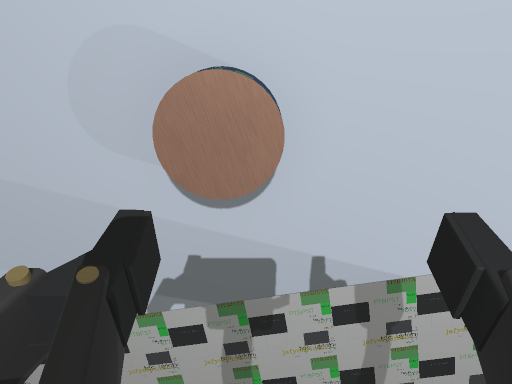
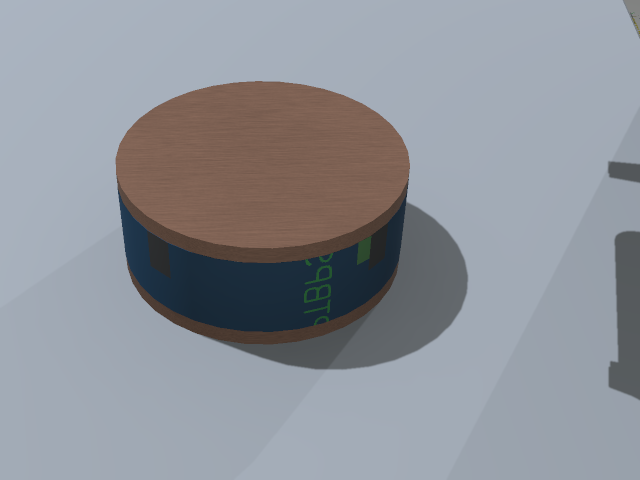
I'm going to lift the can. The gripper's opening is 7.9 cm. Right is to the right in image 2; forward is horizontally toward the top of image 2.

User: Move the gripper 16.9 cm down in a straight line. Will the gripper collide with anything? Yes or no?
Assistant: Yes
